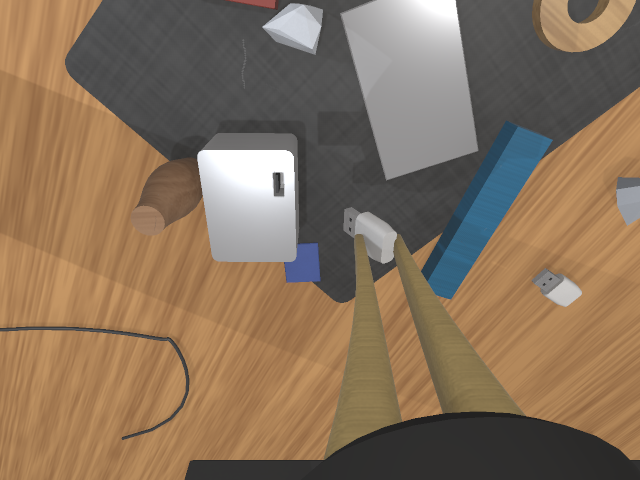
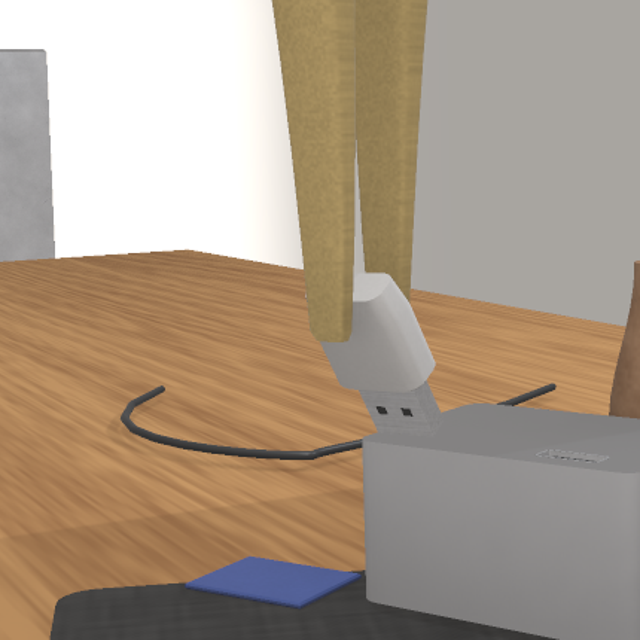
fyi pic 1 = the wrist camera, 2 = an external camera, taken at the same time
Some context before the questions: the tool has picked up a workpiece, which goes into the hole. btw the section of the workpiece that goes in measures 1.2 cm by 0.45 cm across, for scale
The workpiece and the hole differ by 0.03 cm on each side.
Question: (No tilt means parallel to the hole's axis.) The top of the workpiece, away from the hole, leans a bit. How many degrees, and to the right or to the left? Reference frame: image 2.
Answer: 17° to the left
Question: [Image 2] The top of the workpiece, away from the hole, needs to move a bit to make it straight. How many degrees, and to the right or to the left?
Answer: 17° to the right
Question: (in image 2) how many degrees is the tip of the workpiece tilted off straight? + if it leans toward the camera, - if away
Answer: -27°
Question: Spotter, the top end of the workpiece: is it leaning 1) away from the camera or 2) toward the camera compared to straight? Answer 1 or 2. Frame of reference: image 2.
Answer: 2
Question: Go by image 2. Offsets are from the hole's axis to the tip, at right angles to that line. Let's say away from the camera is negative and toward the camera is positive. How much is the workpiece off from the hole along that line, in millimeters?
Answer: +22.3 mm
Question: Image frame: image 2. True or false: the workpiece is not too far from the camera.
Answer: True
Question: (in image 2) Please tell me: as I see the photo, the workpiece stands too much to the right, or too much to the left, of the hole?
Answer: Too much to the left
